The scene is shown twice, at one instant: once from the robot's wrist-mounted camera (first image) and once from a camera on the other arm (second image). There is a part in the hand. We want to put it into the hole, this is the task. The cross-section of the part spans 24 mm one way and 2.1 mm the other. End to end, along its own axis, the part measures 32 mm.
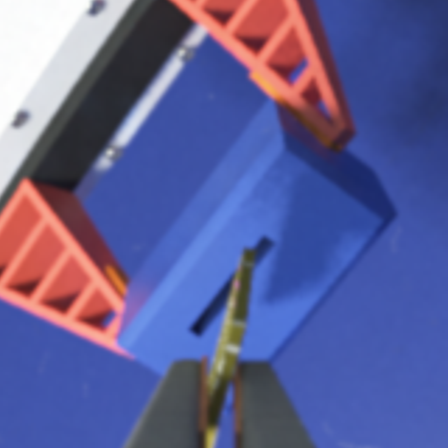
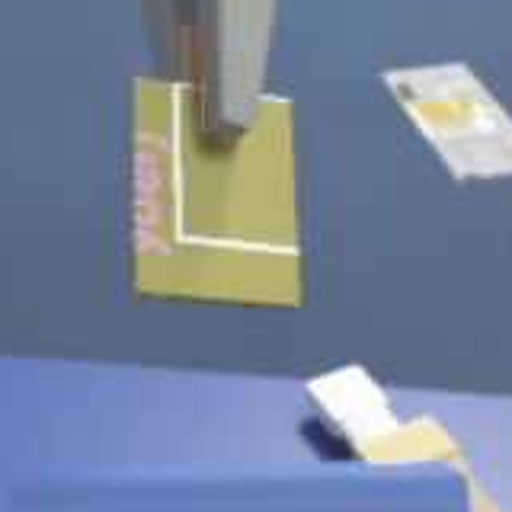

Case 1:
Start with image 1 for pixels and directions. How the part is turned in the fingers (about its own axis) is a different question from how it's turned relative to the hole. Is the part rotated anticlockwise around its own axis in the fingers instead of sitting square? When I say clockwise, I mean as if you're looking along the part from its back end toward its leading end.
no

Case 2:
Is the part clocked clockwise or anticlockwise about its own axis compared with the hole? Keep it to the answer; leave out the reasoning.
anticlockwise

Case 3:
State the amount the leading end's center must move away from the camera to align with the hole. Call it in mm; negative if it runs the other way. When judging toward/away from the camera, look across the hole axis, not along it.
5.8
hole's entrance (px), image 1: [231, 287]
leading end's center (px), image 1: [232, 313]
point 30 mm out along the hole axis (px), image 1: [233, 361]
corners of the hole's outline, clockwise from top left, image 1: [263, 234], [276, 243], [200, 338], [187, 330]
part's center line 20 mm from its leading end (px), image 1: [224, 364]
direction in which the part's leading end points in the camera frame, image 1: [0.07, -0.31, 0.95]
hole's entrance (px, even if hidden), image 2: [256, 480]
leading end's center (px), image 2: [216, 301]
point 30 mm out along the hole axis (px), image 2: [248, 270]
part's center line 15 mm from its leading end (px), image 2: [214, 199]
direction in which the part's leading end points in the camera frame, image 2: [0.01, 0.95, -0.32]
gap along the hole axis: 23.9 mm
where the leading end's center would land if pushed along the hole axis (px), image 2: [220, 474]
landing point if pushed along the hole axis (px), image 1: [230, 259]
